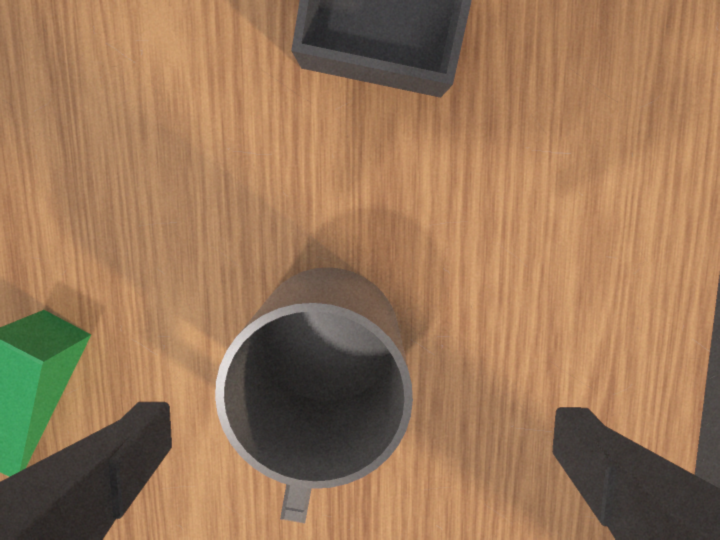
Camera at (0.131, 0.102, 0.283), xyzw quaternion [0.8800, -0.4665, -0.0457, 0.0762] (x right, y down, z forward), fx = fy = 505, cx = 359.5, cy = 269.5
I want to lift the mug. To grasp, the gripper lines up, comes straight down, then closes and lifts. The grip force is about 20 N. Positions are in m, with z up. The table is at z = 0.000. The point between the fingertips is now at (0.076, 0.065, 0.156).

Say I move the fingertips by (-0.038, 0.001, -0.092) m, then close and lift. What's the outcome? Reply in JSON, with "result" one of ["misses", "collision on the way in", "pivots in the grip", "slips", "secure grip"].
{"result": "secure grip"}
